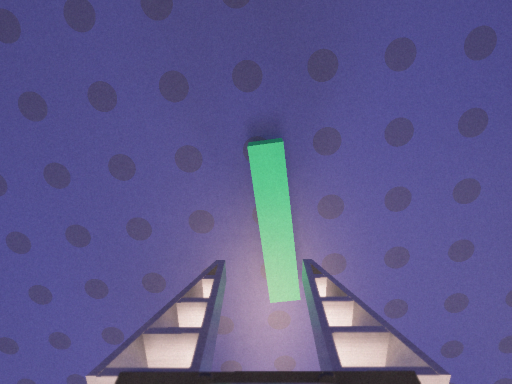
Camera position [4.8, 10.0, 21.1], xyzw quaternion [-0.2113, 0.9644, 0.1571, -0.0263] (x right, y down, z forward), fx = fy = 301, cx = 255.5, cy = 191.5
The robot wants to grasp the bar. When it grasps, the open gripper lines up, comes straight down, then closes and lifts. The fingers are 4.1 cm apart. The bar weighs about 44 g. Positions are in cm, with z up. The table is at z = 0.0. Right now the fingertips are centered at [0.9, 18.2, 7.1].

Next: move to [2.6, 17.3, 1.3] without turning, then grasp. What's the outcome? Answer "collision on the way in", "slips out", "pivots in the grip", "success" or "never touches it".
collision on the way in
